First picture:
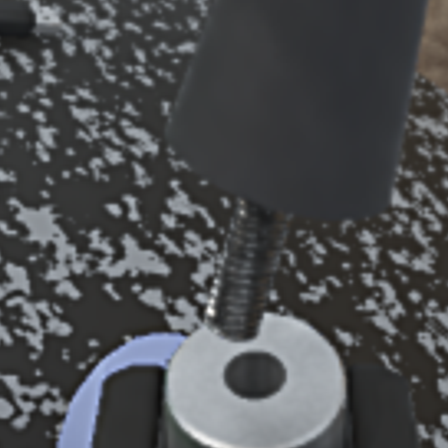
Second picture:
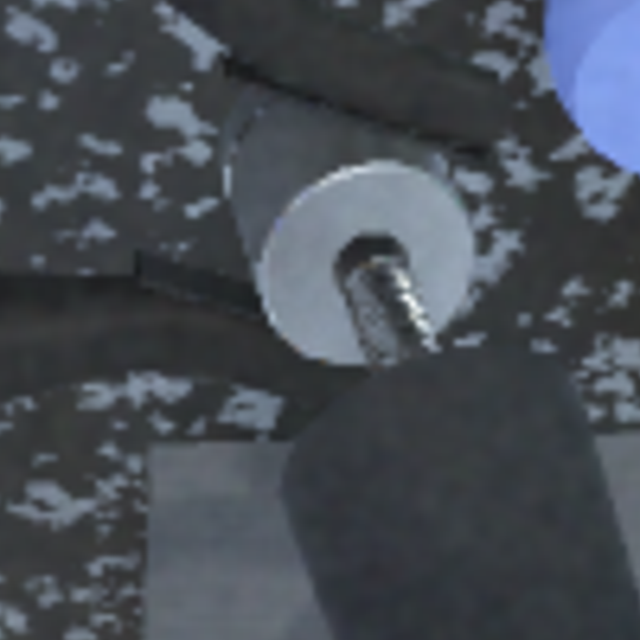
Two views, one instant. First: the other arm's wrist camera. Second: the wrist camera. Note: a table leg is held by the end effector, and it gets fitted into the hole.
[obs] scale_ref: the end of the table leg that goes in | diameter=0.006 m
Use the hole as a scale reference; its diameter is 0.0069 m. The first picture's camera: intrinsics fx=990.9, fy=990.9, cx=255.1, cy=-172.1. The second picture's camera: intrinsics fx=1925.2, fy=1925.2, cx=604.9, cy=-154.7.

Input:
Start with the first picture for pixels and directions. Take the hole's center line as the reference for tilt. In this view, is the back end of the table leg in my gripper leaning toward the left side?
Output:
No
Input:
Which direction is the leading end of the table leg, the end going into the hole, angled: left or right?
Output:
left
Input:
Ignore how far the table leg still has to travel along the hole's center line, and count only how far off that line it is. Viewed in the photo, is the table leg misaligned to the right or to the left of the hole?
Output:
Left
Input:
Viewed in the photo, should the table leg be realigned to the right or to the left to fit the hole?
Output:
Right
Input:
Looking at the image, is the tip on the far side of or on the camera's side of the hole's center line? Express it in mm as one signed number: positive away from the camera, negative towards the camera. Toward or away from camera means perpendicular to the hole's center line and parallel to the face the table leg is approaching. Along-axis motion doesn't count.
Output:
-2.2
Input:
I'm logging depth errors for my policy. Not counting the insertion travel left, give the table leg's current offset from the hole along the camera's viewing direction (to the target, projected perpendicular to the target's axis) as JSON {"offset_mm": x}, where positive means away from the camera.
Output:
{"offset_mm": -2.2}
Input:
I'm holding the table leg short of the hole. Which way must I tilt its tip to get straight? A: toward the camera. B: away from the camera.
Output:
B
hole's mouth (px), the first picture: [255, 374]
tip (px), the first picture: [231, 326]
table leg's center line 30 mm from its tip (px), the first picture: [309, 49]
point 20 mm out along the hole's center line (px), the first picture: [253, 211]
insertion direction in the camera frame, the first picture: [0.01, 0.97, 0.24]
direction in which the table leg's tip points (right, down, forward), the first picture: [-0.27, 0.96, 0.06]
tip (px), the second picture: [377, 281]
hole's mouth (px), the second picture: [371, 268]
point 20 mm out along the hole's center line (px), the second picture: [423, 386]
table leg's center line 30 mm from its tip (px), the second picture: [480, 587]
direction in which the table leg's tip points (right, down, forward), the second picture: [-0.33, -0.56, 0.76]
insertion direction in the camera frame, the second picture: [-0.31, -0.26, 0.91]
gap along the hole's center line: 8.1 mm
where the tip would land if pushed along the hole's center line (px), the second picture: [358, 237]
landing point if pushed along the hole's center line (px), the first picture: [232, 391]
